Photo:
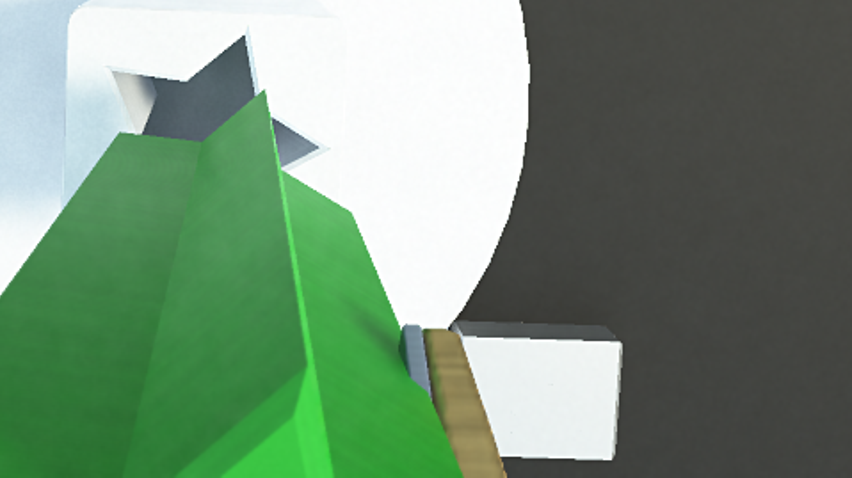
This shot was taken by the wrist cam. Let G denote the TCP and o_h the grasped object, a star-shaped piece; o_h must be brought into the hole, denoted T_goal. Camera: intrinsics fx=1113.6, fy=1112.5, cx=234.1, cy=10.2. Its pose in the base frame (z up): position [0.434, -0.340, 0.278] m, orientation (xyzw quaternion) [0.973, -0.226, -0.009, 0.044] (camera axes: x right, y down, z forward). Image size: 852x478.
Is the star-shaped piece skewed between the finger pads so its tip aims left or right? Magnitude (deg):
right, 1°

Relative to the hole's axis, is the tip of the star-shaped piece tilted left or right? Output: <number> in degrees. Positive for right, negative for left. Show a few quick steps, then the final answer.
Tip at (222, 207)
50 mm back along its center line: (214, 298)
If it were straight, that would be at (219, 315)
The difference has a component of 4.8 px left
At about 8.09 px/mm, that's 4.8 / 8.09 = 0.6 mm
Its tail end leans asin(0.6 / 50) = 1° that way, so its tip points right
Answer: +1

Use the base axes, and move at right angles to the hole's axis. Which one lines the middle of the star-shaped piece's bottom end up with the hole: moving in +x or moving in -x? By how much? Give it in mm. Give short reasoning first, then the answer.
Move right ≈ -4.0 mm, along [0.90, -0.44, 0.00]
Move down in the image ≈ -5.0 mm, along [-0.44, -0.90, 0.00]
x: -4.0 × 0.9 + -5.0 × -0.44 = -1.4 mm
Answer: -x, 1.4 mm

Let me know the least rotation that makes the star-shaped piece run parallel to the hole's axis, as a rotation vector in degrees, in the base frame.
[3, -1, 0]

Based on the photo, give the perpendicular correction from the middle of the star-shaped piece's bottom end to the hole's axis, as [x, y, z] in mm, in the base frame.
[-1.4, 6.2, 0.0]

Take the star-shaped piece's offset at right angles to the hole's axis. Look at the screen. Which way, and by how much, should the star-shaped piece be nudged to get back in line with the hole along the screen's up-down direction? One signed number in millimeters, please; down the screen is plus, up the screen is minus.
-5.0 mm

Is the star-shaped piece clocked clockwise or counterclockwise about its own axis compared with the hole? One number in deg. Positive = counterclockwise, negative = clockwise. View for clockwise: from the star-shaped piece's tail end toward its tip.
+1

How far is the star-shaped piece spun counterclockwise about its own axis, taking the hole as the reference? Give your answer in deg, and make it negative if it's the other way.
+1

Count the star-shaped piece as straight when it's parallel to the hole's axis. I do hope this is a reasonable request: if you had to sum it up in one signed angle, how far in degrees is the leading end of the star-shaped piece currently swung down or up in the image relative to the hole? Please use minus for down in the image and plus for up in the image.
-3°

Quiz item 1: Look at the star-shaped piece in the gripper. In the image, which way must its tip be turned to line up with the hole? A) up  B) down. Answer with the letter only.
A
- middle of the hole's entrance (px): (203, 143)

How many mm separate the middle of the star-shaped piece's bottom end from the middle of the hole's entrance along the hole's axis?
Unclear from nearly end-on: about 16 to 39 mm. A look from the side would help.
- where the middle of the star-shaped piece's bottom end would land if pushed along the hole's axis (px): (224, 169)
